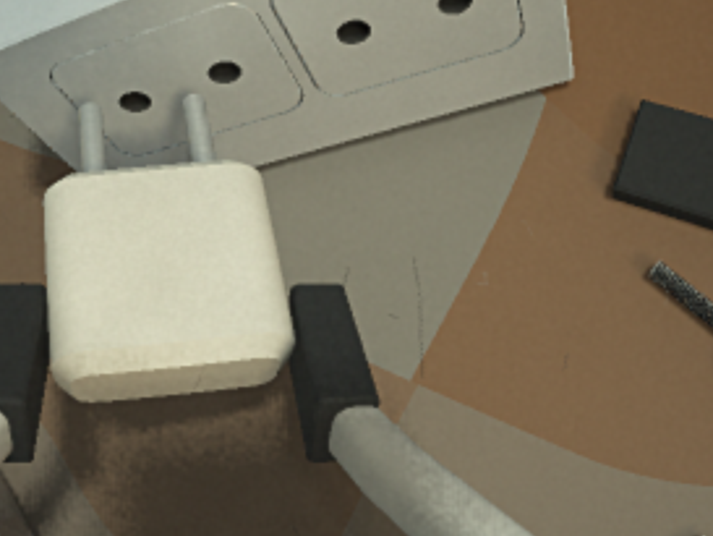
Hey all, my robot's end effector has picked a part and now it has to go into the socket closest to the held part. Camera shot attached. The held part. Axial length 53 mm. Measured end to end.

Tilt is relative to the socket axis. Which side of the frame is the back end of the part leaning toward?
Right

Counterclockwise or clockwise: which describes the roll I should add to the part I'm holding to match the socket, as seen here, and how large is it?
Counterclockwise, 27.6°.

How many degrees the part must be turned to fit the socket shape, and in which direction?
27.6° counterclockwise

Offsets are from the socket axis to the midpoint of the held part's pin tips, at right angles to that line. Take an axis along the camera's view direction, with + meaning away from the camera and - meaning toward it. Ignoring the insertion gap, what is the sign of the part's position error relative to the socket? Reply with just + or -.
-

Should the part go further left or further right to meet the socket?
right

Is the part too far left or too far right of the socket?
left
